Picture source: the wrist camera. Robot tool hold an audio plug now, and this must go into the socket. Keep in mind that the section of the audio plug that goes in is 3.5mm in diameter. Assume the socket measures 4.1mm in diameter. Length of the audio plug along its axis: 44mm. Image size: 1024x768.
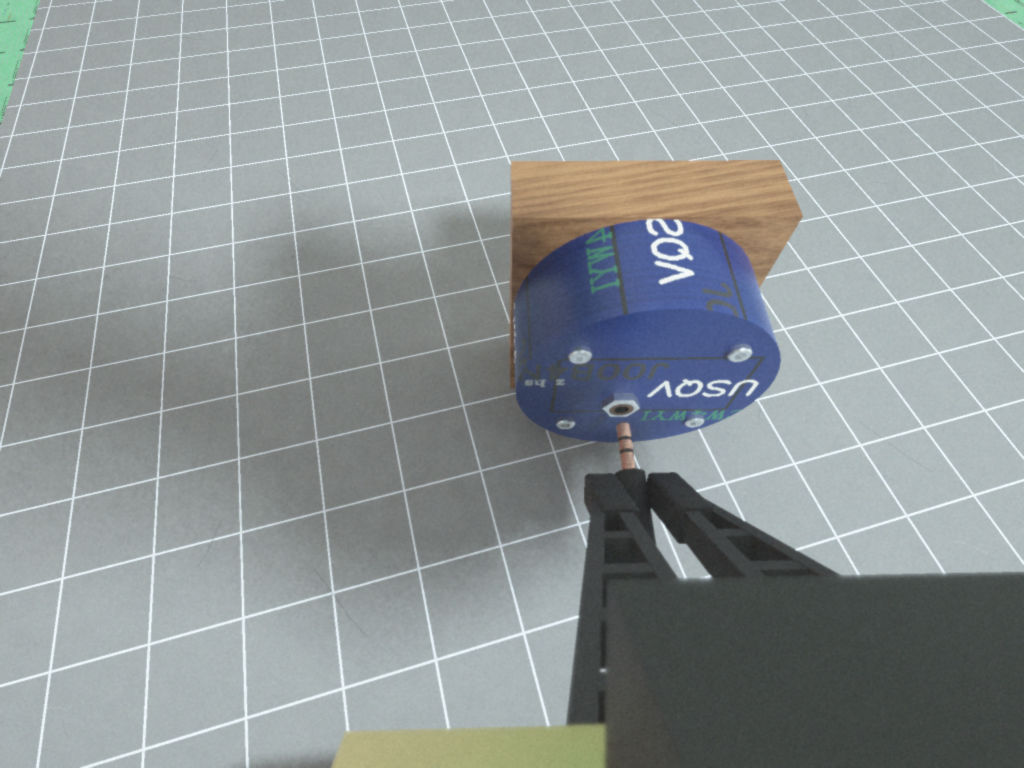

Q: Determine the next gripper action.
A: It's lined up and straight, so push it straight in.
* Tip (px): [622, 424]
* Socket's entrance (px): [621, 409]
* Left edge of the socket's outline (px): [613, 410]
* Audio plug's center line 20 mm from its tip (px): [632, 496]
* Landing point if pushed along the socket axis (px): [620, 409]
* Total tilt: 0°
